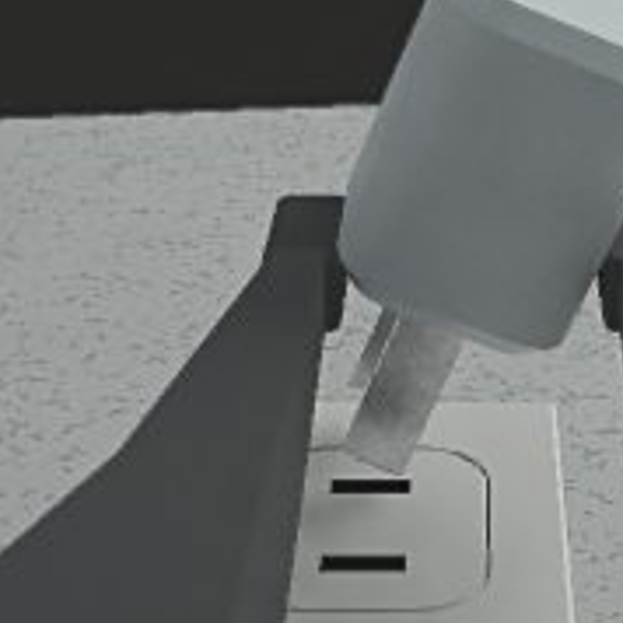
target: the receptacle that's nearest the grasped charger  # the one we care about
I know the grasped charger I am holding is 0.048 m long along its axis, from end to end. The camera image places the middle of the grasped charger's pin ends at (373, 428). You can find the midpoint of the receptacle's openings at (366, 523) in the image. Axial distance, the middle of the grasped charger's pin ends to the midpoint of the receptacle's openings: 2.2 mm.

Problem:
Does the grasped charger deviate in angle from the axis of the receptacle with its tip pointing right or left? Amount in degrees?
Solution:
23° left
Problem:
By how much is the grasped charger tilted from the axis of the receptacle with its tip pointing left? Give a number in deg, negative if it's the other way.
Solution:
23
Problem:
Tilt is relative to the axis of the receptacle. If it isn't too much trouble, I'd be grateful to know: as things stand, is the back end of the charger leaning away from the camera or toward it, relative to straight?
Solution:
Toward
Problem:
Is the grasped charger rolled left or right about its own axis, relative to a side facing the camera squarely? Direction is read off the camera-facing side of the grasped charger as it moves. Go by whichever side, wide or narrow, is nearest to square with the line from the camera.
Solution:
right
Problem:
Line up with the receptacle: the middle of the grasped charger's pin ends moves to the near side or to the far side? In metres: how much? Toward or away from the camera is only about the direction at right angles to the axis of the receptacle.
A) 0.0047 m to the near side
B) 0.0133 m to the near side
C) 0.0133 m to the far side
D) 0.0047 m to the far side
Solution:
B
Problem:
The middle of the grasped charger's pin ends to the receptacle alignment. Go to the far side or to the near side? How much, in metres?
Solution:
0.0133 m to the near side
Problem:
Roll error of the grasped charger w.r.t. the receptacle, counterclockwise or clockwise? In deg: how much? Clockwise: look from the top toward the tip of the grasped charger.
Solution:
0°
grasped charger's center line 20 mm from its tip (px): (453, 253)
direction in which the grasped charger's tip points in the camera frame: [-0.39, 0.88, 0.26]
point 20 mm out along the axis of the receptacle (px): (363, 319)
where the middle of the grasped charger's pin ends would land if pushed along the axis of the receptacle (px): (373, 449)
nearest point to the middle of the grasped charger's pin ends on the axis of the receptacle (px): (366, 501)
